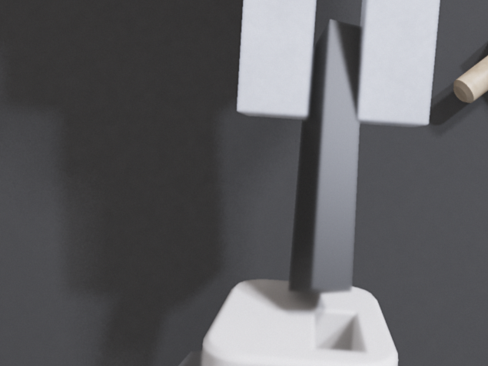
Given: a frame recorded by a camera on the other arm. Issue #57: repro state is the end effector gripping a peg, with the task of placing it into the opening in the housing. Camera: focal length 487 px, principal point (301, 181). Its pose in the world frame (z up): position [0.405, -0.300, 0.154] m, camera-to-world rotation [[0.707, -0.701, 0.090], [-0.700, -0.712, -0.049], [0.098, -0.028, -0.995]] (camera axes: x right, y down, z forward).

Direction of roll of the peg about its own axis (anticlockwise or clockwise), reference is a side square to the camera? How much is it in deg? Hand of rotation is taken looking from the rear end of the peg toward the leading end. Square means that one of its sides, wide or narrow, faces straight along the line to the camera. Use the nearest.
Anticlockwise, 17.0 deg
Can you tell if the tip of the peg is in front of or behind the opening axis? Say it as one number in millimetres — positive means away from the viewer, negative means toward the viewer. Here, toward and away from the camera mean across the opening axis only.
+9
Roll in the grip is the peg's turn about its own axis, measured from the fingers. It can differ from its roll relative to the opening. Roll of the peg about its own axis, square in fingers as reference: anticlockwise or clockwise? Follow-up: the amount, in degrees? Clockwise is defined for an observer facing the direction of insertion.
Anticlockwise, 15.5 deg
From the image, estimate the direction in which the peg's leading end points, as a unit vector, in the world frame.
[-0.75, -0.62, 0.23]
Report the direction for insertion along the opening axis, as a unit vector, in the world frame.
[-0.74, -0.66, -0.12]
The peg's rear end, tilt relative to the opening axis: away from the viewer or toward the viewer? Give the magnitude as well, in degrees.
Away, 20.3 deg
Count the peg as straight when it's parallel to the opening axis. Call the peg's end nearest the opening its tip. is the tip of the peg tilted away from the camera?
no
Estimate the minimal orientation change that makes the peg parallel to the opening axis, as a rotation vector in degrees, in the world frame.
[13, -15, 2]
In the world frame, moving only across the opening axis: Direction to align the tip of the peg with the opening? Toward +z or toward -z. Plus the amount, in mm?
+z, 9 mm
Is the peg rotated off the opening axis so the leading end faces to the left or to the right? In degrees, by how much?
Right, 1.1 deg
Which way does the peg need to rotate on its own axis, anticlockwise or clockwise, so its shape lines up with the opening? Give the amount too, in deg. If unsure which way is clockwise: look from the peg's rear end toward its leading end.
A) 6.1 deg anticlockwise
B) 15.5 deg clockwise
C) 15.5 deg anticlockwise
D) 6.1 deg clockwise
B
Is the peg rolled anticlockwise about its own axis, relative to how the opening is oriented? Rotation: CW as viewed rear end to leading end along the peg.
Yes
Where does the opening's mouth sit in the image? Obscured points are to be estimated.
(336, 328)
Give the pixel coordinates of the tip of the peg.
(317, 291)
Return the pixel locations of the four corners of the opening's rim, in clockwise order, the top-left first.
(314, 308), (355, 312), (364, 351), (314, 347)
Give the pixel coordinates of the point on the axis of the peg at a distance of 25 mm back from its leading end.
(325, 161)
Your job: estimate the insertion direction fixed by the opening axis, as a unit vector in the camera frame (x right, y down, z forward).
[-0.07, 0.99, 0.08]
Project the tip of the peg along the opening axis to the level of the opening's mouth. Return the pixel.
(316, 308)
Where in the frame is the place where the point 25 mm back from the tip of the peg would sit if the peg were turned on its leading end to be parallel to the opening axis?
(327, 155)
